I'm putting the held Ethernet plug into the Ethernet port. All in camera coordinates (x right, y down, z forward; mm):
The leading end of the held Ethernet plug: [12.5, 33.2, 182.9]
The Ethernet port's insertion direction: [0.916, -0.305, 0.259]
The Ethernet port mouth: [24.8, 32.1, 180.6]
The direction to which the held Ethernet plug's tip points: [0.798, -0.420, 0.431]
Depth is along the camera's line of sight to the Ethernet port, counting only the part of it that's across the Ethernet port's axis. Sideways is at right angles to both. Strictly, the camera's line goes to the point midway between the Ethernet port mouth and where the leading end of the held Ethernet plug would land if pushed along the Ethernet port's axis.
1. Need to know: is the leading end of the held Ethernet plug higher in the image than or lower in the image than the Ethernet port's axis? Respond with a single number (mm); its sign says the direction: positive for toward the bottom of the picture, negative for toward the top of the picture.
-4
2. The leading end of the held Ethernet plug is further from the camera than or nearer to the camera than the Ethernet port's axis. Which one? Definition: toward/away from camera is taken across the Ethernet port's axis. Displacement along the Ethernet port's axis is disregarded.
further
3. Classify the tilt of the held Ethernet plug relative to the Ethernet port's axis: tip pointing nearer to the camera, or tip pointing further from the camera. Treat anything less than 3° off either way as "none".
further
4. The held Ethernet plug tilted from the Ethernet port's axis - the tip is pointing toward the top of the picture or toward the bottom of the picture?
up
